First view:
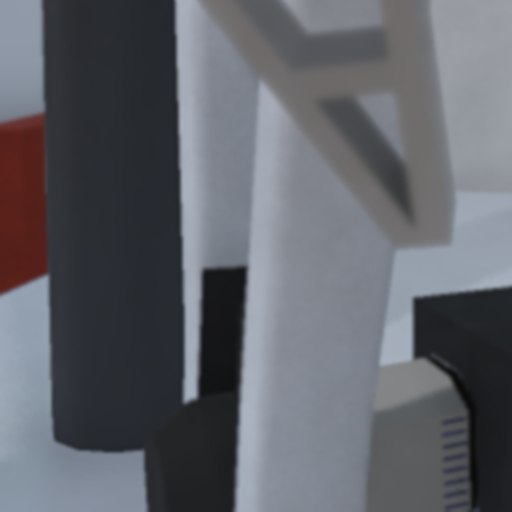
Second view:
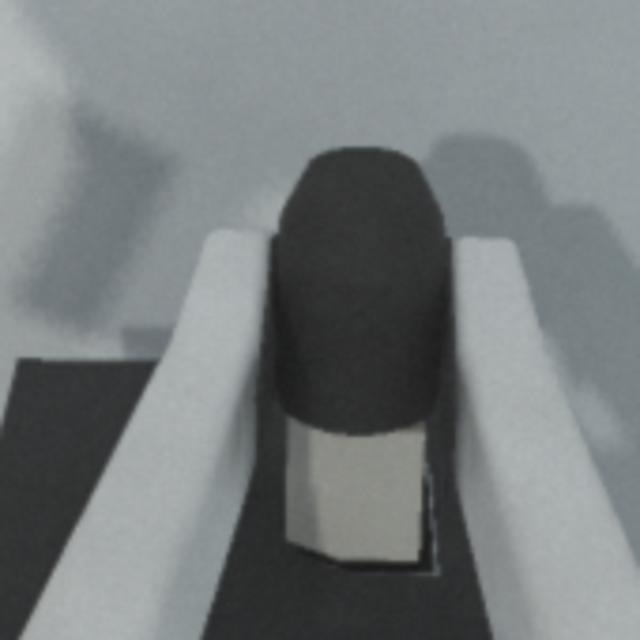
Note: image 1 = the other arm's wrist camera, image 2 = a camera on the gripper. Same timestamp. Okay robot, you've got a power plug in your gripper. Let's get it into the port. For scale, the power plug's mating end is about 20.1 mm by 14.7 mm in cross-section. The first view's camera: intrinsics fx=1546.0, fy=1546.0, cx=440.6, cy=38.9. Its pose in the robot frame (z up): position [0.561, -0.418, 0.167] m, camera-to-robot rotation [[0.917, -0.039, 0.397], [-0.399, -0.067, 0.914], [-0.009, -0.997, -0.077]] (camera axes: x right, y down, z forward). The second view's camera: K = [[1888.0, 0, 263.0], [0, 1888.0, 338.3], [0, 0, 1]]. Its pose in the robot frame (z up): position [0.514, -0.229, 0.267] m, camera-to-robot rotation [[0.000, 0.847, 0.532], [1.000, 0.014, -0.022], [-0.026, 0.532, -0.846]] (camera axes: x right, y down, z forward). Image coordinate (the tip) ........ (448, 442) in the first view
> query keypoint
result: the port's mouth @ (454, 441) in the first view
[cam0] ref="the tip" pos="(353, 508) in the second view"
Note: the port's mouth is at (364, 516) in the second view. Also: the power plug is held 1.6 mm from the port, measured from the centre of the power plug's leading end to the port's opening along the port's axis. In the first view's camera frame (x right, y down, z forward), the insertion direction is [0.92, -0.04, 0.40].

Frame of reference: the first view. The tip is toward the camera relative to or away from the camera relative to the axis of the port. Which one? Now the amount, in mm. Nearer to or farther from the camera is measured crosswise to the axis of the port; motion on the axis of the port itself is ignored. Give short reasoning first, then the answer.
The first view: tip at (448, 442), port at (454, 441)
The second view: tip at (353, 508), port at (364, 516)
Let g be the gap along the axis, d the offset away from the first view's camera, and s the offset downward in the first view
s ≈ 0.0 mm
In the first view it looks 0.9 mm out along the axis: 0.92 g + 0.38 d = 0.9
In the second view it looks -1.4 mm across the axis (right is positive): 0.92 d - 0.39 s = -1.4
Solving: g = 1.6 mm, d = -1.5 mm
Answer: 1.5 mm toward
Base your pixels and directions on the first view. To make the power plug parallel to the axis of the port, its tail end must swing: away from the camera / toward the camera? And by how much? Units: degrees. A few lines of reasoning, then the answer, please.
Tip at (448, 442)
30 mm back along its center line: (242, 483)
If it were straight, that would be at (241, 474)
The difference has a component of 0.9 px away from the camera
At about 1.95 px/mm, that's 0.9 / 1.95 = 0.5 mm
Its tail end leans asin(0.5 / 30) = 1° that way, so its tip points toward the camera
Answer: 1° toward
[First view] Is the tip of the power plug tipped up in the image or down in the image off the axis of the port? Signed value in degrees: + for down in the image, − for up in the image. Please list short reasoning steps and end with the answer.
Tip at (448, 442)
30 mm back along its center line: (242, 483)
If it were straight, that would be at (241, 474)
The difference has a component of 9.0 px down in the image
At about 7.78 px/mm, that's 9.0 / 7.78 = 1.2 mm
Its tail end leans asin(1.2 / 30) = 2° that way, so its tip points up in the image
Answer: -2
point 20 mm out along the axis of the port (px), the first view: (321, 462)
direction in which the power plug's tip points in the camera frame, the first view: [0.92, -0.08, 0.39]
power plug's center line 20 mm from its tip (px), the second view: (357, 358)
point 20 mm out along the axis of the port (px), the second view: (370, 371)
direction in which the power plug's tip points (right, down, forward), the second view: [0.00, 0.87, 0.50]
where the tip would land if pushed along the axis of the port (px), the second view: (352, 519)
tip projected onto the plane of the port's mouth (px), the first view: (458, 440)
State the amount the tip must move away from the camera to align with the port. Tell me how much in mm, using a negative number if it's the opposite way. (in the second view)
0.6
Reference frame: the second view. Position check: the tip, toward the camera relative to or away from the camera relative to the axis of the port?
toward
